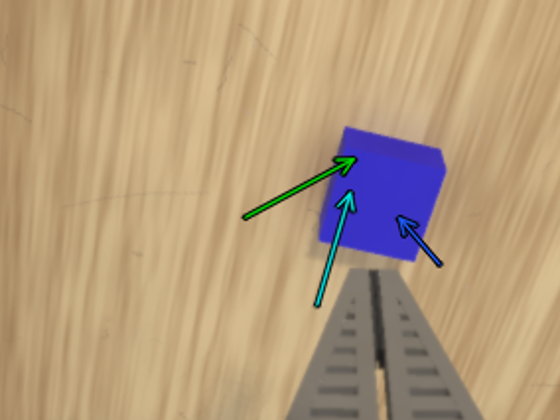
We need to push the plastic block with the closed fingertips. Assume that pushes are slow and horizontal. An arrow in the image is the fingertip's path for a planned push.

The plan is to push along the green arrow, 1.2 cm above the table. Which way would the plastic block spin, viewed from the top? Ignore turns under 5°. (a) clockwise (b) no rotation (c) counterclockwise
a
